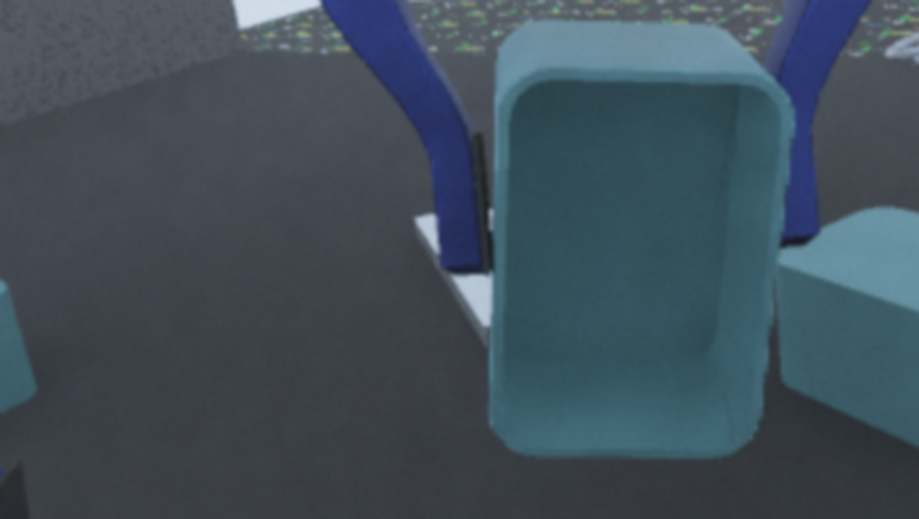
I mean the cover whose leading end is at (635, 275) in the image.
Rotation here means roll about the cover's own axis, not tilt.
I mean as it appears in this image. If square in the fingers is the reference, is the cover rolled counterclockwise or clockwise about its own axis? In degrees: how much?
clockwise, 7°
